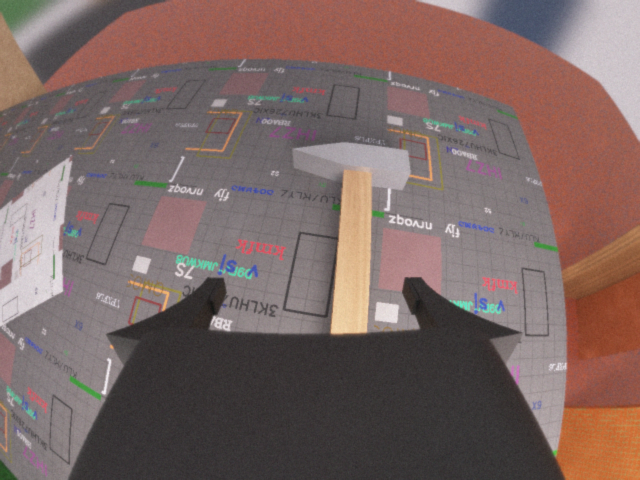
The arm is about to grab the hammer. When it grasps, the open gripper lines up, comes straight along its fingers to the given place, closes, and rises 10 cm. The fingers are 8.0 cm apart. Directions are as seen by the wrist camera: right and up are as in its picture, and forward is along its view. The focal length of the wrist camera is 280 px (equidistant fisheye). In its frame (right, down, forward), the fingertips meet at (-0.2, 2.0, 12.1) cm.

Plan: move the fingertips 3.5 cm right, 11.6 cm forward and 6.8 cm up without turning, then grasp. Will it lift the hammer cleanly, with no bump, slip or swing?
Yes.
